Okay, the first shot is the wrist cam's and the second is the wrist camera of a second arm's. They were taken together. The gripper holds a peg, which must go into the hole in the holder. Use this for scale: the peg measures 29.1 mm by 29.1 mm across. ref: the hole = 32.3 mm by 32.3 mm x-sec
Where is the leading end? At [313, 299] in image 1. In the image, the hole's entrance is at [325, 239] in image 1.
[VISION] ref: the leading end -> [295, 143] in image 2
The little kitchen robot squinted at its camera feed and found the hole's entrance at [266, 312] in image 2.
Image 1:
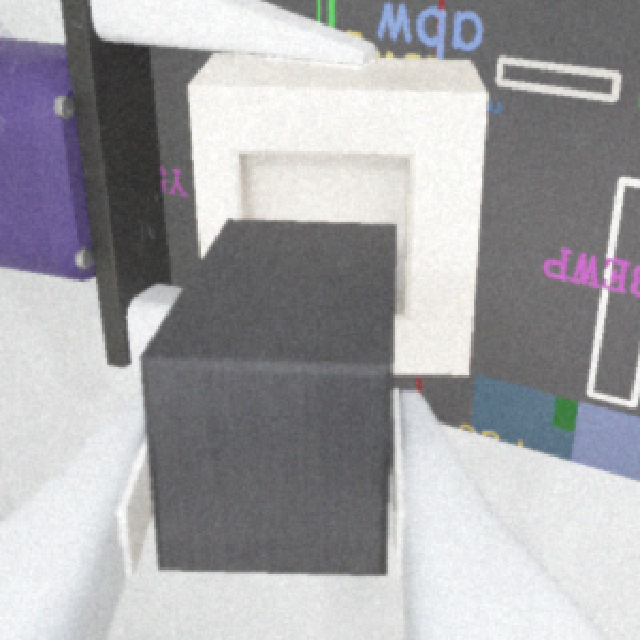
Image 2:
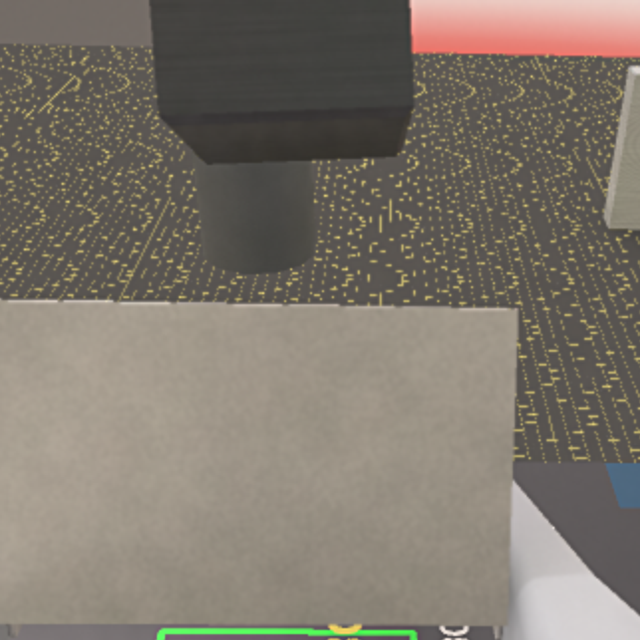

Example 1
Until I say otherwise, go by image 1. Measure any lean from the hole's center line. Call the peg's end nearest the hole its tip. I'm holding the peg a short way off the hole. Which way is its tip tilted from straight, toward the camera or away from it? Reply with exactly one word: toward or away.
away
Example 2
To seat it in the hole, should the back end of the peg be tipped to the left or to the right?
right
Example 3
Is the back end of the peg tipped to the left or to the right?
left
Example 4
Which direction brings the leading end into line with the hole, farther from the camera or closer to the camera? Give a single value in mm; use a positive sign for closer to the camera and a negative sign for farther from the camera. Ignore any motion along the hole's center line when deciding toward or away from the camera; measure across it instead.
4
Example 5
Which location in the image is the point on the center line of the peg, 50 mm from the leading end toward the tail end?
[283, 420]
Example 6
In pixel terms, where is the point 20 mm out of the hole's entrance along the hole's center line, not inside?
[321, 276]
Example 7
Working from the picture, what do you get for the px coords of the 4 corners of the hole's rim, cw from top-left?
[238, 155], [410, 159], [405, 316], [246, 314]
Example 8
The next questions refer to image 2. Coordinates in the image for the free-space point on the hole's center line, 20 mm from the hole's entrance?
[266, 157]
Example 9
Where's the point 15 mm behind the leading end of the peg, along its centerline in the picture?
[288, 20]
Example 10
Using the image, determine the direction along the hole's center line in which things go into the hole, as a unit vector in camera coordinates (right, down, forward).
[-0.02, 0.99, 0.13]
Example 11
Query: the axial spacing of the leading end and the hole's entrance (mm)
22 mm
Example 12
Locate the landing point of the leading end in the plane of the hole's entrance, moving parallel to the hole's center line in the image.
[294, 312]
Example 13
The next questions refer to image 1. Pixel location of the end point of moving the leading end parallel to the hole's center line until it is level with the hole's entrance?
[318, 257]
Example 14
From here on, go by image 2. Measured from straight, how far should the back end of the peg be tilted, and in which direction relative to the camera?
1.6°, away from the camera
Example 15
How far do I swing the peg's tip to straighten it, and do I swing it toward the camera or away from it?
1.6°, toward the camera
